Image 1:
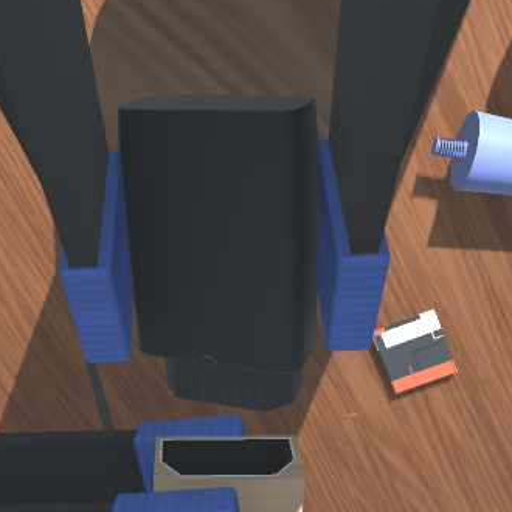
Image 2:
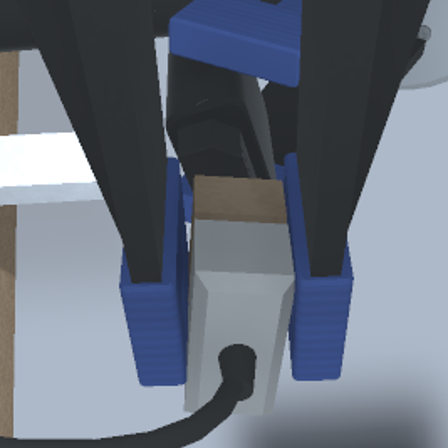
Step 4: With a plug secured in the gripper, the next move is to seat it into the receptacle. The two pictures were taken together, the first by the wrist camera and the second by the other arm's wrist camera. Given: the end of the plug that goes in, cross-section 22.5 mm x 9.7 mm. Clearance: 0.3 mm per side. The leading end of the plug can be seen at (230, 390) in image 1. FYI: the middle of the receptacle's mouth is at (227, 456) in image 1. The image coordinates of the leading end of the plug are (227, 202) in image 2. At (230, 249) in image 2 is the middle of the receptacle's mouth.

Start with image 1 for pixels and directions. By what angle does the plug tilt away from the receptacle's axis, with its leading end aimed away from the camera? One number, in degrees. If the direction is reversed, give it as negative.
0
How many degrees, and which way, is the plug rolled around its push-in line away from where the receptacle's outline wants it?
23° clockwise.
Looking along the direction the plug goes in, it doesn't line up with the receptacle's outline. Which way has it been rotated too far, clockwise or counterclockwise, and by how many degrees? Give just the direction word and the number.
clockwise 23
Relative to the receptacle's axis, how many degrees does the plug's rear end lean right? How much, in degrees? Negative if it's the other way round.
-4
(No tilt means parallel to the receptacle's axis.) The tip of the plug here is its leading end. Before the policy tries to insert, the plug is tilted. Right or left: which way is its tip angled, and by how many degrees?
Right, 4 degrees
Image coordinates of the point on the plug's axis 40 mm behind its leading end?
(218, 154)
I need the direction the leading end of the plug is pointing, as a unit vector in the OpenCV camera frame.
[0.05, 0.92, 0.40]
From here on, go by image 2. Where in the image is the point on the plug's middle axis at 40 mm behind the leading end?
(220, 85)
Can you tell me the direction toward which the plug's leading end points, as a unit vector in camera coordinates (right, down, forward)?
[0.04, 0.69, -0.72]
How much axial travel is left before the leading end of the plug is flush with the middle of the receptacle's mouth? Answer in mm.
13.5 mm
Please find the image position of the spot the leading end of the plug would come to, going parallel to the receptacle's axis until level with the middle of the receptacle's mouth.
(230, 250)
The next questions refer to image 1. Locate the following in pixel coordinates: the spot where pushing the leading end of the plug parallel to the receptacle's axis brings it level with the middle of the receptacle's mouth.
(228, 456)
